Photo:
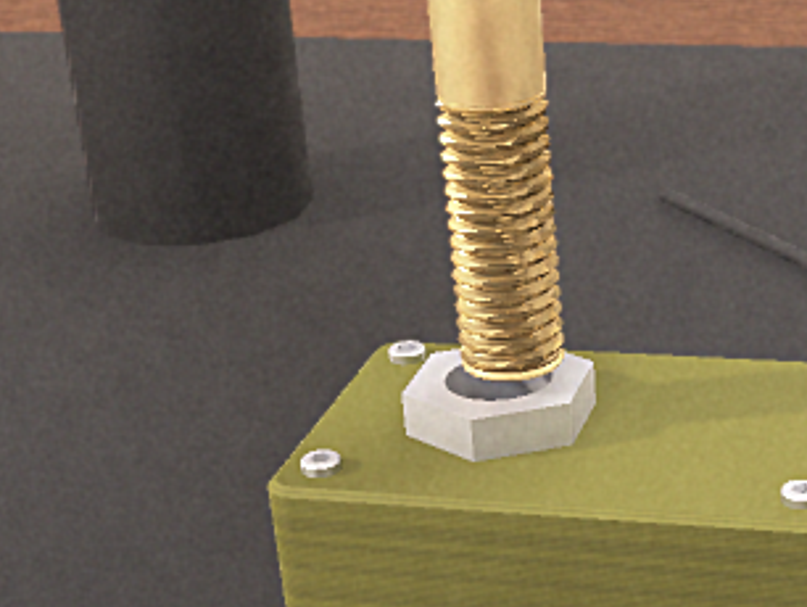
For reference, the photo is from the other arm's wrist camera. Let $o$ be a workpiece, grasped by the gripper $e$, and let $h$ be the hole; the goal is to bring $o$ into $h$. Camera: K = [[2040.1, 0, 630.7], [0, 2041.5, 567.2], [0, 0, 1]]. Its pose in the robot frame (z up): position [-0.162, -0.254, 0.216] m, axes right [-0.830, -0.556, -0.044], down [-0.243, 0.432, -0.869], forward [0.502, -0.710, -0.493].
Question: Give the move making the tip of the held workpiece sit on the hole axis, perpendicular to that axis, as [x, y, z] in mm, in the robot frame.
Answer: [1.6, 0.8, 0.0]
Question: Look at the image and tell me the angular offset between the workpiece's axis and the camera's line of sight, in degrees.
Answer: 66 degrees
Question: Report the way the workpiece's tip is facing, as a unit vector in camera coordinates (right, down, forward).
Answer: [0.04, 0.87, 0.49]
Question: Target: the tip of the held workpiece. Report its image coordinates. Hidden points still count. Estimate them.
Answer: (513, 361)
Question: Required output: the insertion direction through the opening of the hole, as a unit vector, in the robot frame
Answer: [0.00, 0.00, -1.00]
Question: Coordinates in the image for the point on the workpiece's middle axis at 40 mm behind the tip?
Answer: (485, 8)
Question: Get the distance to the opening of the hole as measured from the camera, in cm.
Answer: 23.5 cm
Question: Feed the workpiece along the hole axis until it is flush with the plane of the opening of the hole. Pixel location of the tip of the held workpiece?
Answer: (514, 377)
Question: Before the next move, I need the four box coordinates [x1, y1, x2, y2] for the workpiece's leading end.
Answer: [462, 341, 563, 383]
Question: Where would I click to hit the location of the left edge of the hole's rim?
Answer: (444, 381)
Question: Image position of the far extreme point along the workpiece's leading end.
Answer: (511, 342)
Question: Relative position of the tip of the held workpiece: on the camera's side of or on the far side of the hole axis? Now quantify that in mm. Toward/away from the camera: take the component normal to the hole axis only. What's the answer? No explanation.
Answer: 0 mm
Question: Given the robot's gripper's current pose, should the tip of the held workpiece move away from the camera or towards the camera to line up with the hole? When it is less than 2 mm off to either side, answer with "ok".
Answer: ok
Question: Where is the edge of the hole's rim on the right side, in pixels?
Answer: (552, 373)
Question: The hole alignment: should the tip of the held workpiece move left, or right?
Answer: left
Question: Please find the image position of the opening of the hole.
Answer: (498, 377)
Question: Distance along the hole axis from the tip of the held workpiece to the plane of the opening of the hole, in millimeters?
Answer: 2 mm
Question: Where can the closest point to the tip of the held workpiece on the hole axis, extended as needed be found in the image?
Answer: (497, 361)
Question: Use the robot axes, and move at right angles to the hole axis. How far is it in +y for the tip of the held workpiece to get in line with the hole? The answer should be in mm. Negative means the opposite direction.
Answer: 1
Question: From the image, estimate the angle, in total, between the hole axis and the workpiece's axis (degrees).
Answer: 0 degrees
